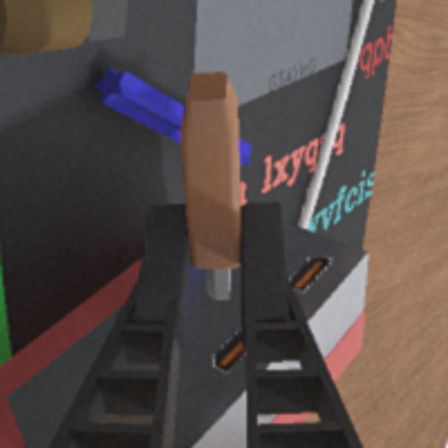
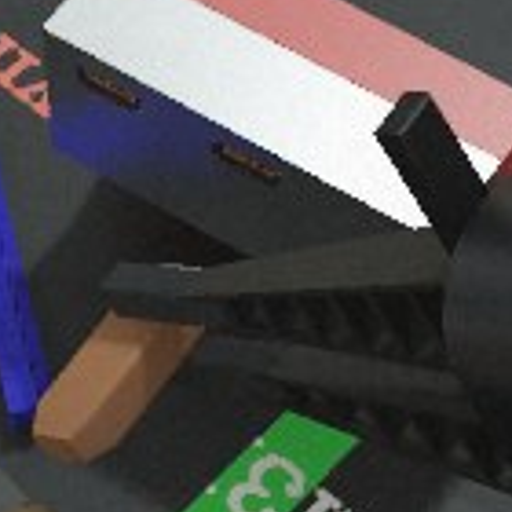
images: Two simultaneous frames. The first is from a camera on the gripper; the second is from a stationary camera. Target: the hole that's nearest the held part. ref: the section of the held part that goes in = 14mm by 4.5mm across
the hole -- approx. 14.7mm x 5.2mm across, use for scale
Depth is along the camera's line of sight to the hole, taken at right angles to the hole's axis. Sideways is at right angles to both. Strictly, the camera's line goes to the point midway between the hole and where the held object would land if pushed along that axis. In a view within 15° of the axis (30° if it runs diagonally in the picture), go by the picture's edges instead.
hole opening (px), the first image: [236, 347]
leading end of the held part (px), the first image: [219, 278]
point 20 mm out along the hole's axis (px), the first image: [233, 284]
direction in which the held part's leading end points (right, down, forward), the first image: [0.03, 0.91, 0.42]
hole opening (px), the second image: [245, 165]
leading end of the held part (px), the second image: [193, 274]
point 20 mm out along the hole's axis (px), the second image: [187, 239]
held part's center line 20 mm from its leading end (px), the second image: [133, 352]
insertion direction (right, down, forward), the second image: [0.54, -0.65, 0.53]
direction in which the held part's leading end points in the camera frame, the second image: [0.54, -0.65, 0.53]
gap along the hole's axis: 26.2 mm
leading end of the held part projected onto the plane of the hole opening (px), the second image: [269, 176]
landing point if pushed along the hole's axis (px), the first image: [224, 363]
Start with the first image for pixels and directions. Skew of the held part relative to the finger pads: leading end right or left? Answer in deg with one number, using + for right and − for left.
0
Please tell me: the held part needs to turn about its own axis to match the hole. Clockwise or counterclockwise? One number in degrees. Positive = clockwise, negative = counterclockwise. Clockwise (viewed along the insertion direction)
35
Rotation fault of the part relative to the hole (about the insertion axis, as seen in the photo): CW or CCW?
CCW
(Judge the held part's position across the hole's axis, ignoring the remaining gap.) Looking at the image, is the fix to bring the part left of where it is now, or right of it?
The fix is to bring it right.
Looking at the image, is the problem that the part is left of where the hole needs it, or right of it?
It's left of it.
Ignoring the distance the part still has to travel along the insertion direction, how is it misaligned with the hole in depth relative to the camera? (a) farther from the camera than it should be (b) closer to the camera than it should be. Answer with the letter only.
b
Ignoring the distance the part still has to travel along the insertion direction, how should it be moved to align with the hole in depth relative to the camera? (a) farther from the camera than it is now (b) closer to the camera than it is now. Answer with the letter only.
a
